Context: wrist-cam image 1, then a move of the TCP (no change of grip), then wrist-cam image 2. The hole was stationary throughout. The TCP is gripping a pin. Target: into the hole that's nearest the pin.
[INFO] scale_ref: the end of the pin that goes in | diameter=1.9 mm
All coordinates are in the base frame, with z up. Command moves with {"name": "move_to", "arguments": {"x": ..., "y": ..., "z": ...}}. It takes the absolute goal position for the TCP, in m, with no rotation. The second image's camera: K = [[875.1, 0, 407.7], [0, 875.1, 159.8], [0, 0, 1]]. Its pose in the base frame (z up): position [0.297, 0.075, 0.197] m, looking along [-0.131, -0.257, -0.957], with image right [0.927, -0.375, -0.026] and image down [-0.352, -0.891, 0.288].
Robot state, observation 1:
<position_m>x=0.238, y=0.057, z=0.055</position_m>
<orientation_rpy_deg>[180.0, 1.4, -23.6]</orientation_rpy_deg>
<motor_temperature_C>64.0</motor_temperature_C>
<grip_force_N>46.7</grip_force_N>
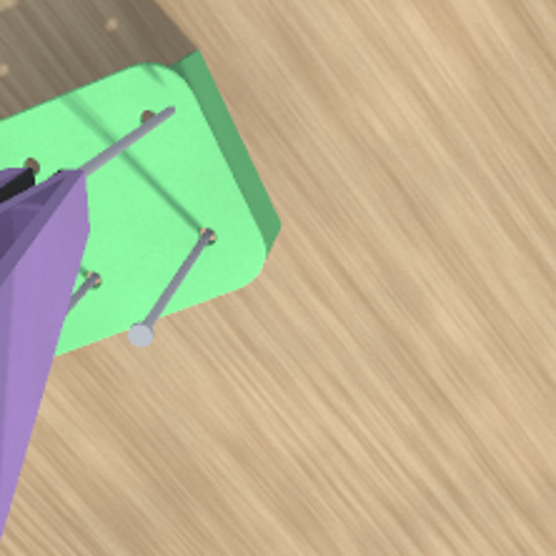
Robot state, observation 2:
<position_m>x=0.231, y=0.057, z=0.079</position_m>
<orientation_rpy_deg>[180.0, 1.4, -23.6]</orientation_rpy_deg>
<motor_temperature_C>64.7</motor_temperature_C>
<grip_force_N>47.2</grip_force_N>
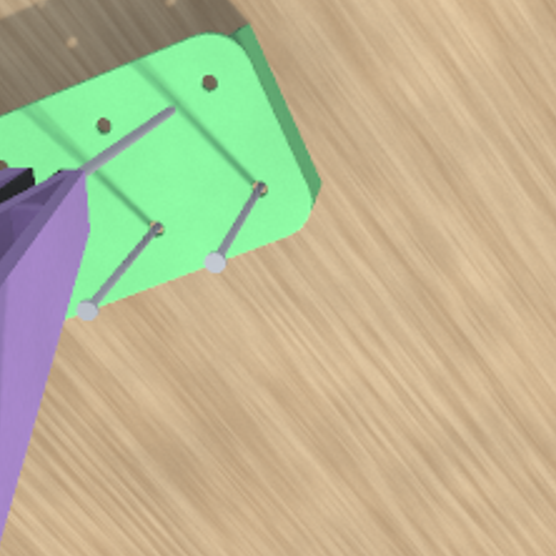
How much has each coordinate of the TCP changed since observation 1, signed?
x=-0.007, y=0.000, z=0.024
